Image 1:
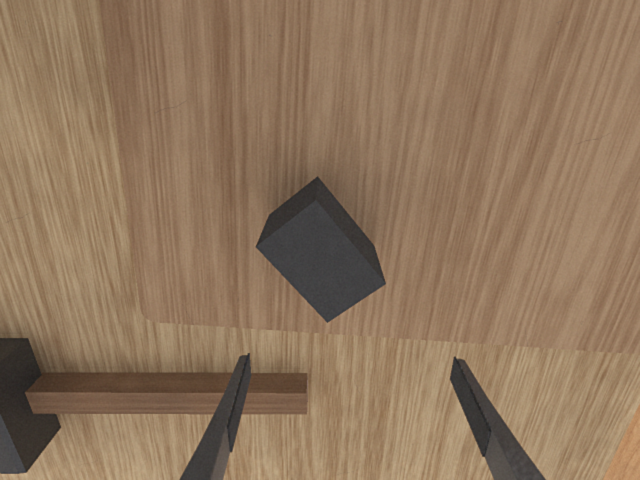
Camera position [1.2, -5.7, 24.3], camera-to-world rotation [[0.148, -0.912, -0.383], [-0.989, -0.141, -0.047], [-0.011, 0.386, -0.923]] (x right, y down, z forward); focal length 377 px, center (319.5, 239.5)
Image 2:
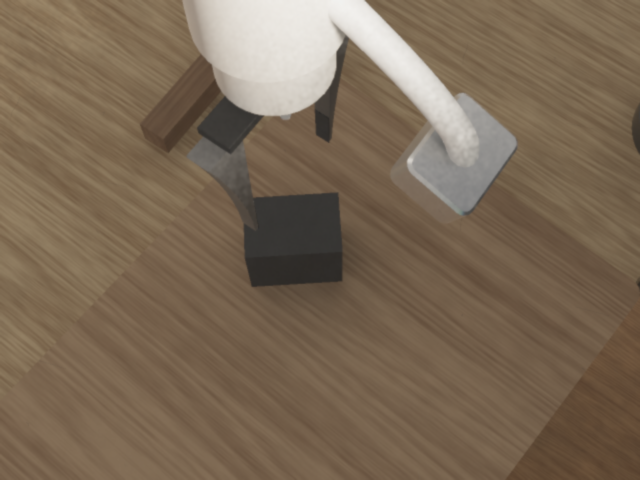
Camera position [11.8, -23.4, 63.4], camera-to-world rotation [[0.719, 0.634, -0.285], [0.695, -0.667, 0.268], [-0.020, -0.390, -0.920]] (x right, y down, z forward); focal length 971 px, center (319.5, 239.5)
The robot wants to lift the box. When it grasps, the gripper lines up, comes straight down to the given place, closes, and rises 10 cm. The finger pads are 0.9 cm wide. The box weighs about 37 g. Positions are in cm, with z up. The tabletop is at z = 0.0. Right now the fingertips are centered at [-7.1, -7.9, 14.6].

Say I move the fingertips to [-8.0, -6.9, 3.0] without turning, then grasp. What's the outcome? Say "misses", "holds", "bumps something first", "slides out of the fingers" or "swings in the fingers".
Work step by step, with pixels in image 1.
Open fingertips: [268, 244] and [373, 246]
Their height above the table: 3.0 cm
Way in: clear.
The fingers overlap it by 2.5 cm from their tips.
Width at the pads: 6.1 cm
Once gripped, the pads press on it about 20° from head-on.
Weight: about 37 g
Center of mass: [322, 246], 0.2 cm horizontally from the middle of where it's gripped
The pads can hold that.
Answer: holds

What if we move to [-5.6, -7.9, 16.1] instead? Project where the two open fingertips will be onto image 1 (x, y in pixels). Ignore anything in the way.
[245, 359] and [482, 363]

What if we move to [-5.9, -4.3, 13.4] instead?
[153, 297] and [346, 300]
